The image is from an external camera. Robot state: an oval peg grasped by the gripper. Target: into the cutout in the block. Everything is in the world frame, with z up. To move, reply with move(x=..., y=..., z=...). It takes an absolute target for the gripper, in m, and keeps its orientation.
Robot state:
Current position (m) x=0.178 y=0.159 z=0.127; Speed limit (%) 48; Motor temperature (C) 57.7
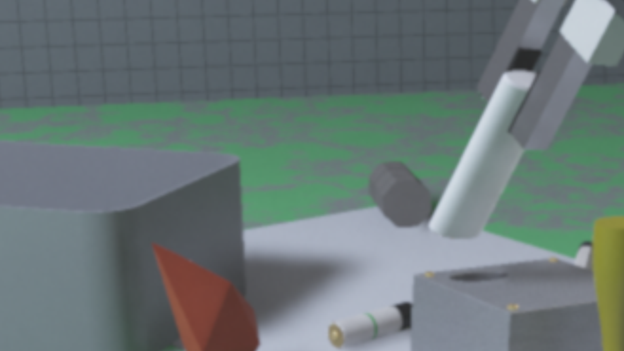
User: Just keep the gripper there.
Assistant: move(x=0.178, y=0.159, z=0.127)
